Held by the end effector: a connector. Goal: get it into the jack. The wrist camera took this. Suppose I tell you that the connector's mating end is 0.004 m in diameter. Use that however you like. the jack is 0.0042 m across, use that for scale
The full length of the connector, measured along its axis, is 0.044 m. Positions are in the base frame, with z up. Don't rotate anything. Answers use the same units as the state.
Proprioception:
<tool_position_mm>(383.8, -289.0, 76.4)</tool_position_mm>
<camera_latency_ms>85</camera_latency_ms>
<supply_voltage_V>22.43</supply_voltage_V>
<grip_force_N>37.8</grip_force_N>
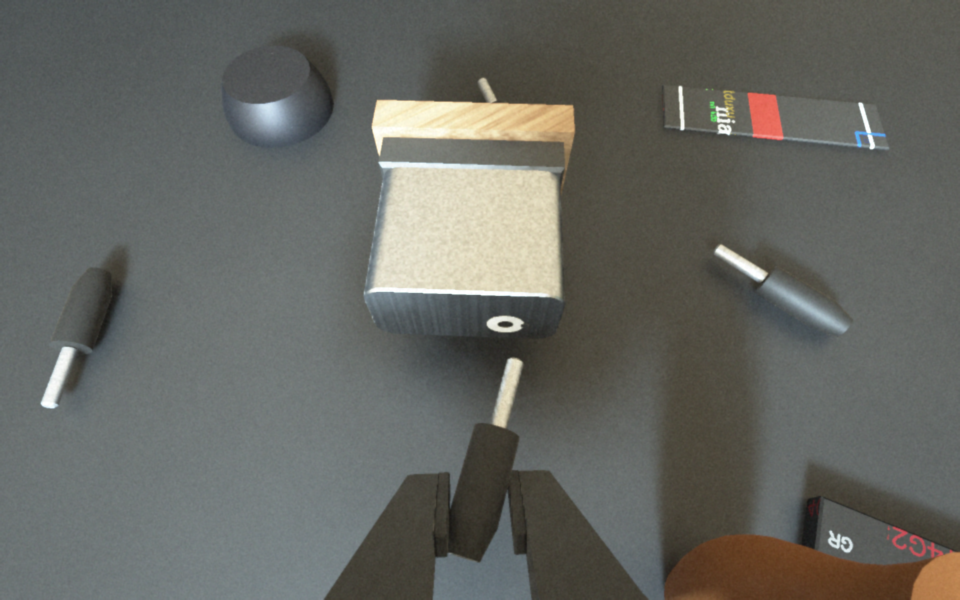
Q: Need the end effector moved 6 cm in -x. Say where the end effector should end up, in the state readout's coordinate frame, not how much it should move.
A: (323.8, -289.0, 76.4)

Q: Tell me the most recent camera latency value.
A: 85 ms
